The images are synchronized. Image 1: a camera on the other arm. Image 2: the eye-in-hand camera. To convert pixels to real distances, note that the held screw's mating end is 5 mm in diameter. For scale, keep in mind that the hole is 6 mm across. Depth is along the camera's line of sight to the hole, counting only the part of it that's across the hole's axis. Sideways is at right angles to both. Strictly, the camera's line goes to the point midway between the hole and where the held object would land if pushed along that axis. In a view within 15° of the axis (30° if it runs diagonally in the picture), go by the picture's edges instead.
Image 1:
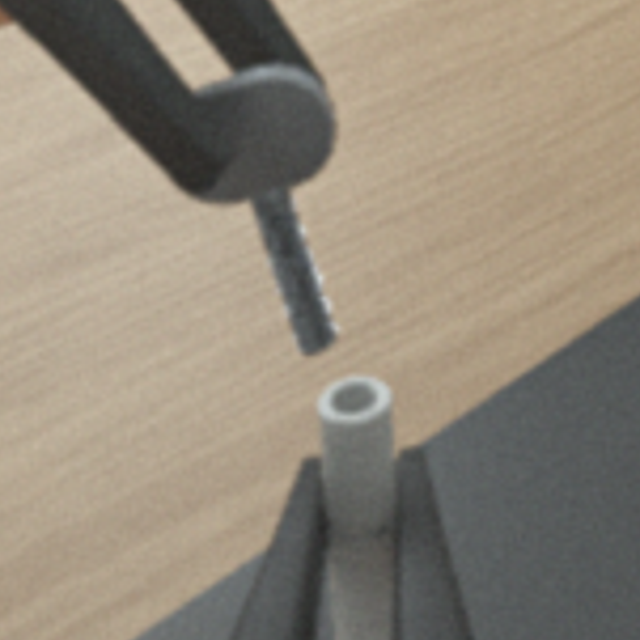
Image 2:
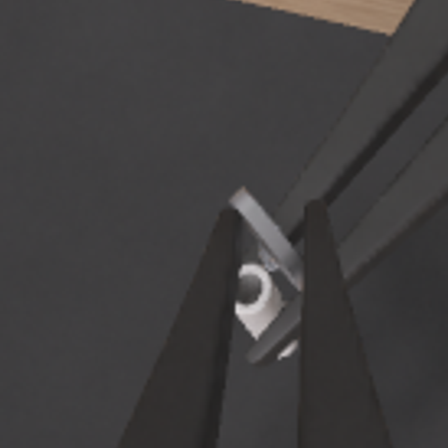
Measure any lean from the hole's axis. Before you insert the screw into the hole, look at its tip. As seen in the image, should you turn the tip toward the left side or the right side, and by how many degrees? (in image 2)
The right side, 2 degrees
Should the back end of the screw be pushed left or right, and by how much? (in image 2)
Left, 2°
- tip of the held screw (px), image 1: (318, 343)
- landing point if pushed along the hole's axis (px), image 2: (282, 273)
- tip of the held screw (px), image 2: (273, 257)
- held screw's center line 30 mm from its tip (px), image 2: (272, 238)
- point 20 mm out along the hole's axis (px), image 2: (230, 261)
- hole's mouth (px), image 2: (248, 288)
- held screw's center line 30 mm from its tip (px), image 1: (243, 117)
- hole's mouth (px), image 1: (354, 397)
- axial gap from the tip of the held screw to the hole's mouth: 12 mm
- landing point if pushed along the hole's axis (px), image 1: (325, 435)
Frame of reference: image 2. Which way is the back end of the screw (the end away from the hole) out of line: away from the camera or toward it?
Toward it
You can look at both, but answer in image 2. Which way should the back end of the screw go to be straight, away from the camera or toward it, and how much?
Away from the camera, 13 degrees.
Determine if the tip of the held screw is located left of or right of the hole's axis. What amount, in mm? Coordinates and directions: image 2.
right, 7 mm
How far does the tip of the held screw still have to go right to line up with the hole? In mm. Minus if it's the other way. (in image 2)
-7
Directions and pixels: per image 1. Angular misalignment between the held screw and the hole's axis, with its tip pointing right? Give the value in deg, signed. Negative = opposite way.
13
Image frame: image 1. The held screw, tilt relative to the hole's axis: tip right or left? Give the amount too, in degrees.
right, 13°
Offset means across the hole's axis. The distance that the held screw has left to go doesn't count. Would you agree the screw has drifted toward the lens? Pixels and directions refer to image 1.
Yes
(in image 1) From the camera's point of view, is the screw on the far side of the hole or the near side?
The near side
